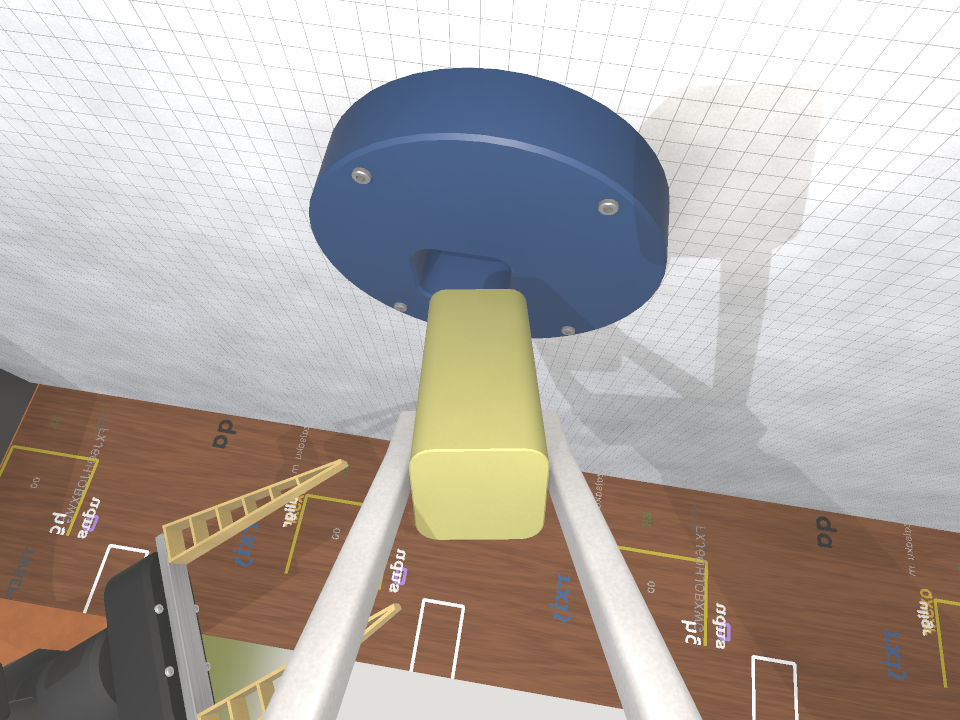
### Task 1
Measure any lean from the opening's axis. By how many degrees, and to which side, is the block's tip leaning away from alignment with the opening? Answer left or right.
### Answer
5 degrees, left

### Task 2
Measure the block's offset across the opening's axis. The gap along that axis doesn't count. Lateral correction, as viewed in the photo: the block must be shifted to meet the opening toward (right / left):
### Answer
Left

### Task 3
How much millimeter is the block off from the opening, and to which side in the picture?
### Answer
10 mm to the right

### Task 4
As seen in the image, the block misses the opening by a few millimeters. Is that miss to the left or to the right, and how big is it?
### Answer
To the right, 10 mm

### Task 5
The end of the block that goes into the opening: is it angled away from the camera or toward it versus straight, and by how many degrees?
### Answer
Away from the camera, 33°

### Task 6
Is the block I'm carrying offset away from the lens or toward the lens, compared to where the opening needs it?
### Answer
It's offset toward the lens.

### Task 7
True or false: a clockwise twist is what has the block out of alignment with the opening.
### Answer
False
